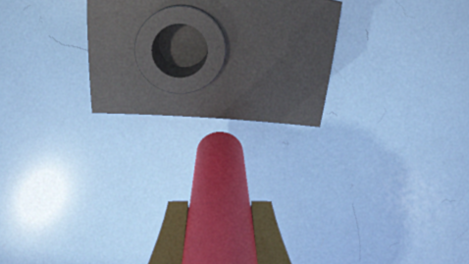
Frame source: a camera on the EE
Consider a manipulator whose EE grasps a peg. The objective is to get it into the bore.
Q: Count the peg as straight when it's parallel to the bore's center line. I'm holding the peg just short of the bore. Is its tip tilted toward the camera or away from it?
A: Away from the camera.
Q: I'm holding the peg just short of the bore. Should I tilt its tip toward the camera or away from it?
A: Toward the camera.
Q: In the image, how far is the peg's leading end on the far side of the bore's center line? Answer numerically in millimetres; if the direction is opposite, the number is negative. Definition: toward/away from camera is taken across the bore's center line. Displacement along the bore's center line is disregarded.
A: 34
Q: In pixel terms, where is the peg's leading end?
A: x=219, y=153
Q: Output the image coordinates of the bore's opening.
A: x=179, y=51
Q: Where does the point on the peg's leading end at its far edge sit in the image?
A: x=216, y=173
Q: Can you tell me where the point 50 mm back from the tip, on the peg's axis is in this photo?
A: x=219, y=241
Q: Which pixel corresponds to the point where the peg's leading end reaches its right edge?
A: x=242, y=156
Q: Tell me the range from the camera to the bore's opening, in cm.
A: 12.2 cm
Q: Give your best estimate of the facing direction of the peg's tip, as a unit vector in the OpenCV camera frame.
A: [0.00, -0.52, 0.85]
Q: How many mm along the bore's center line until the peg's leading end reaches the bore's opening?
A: Hard to tell from nearly end-on: roughly 0 to 14 mm. A look from the side would settle it.
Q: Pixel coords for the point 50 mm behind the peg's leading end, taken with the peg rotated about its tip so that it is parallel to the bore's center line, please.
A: x=220, y=247
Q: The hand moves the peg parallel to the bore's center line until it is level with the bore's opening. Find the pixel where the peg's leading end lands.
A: x=219, y=150
